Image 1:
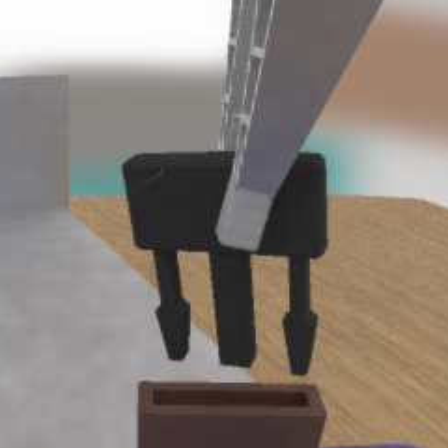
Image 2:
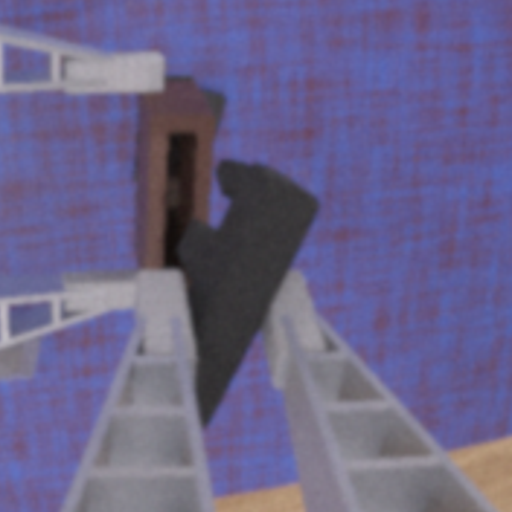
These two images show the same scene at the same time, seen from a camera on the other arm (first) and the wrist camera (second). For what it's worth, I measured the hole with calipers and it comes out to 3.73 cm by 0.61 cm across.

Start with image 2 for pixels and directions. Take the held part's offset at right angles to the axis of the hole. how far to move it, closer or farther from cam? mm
closer, 1.8 mm

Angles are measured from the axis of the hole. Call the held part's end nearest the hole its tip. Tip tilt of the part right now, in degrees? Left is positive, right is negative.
+3°

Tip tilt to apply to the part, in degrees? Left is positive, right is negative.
-3°

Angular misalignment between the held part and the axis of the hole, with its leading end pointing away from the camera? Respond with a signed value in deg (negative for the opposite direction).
+9

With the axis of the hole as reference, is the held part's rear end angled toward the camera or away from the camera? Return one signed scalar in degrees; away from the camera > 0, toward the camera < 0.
-9

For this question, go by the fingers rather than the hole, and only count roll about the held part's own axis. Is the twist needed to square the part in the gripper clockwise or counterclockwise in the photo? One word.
counterclockwise

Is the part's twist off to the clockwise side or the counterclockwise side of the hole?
clockwise

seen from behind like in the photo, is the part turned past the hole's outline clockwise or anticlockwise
clockwise
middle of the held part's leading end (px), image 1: (238, 361)
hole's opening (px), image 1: (232, 398)
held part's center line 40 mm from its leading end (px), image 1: (224, 194)
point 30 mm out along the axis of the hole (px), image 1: (246, 281)
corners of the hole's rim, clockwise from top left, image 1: (152, 389), (305, 391), (311, 407), (153, 404)
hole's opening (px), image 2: (178, 218)
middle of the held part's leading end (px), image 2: (197, 238)
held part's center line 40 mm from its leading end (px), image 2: (231, 296)
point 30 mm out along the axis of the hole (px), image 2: (196, 280)
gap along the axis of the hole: 8.4 mm
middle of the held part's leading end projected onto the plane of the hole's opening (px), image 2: (192, 222)
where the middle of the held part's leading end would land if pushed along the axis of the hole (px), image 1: (234, 391)
